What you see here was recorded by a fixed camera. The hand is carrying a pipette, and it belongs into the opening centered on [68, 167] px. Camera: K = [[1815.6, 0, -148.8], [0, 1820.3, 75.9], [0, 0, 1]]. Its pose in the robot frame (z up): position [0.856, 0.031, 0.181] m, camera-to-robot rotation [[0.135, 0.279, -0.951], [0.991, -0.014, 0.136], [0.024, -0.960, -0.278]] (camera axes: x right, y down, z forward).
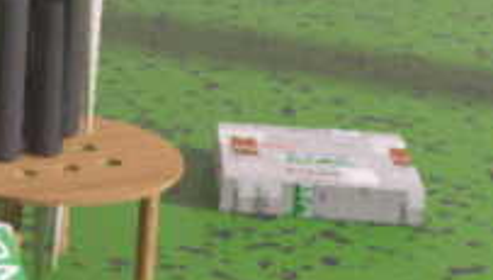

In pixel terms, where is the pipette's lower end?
(88, 132)

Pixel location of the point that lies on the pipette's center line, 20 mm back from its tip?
(89, 59)

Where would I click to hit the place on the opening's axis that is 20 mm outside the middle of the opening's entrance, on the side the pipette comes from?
(72, 95)

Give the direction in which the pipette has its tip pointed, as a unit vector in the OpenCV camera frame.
[0.01, 0.97, 0.26]

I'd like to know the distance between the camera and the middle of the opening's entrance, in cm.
48.4 cm

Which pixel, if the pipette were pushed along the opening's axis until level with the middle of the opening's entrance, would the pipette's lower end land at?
(86, 160)

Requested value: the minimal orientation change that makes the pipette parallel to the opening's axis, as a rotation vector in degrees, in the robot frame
[-2, 1, 0]

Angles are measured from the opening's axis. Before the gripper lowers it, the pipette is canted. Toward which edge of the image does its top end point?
Left

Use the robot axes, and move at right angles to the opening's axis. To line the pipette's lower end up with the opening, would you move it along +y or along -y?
-y

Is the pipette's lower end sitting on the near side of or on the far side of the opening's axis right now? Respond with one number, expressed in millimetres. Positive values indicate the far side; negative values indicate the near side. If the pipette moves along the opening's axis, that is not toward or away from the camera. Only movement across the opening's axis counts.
7.6
